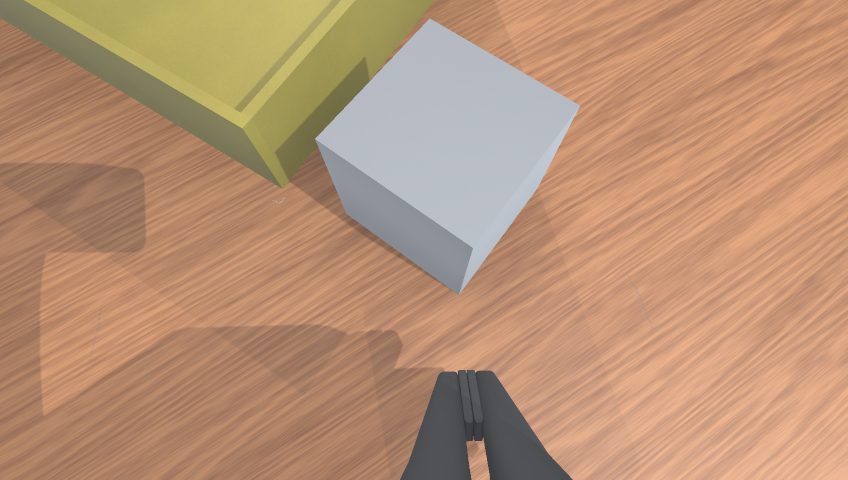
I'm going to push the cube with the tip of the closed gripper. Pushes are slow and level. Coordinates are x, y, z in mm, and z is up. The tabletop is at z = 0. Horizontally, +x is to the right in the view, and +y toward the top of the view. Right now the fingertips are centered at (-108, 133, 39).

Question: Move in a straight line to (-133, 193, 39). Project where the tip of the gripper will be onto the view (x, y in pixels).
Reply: (375, 163)

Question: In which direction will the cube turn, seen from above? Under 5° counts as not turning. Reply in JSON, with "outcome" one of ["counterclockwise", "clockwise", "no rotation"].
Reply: {"outcome": "clockwise"}

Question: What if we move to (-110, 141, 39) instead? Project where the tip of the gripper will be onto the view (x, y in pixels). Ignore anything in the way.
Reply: (458, 346)

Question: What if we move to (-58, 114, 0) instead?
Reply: (619, 449)

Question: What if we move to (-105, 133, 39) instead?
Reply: (476, 378)
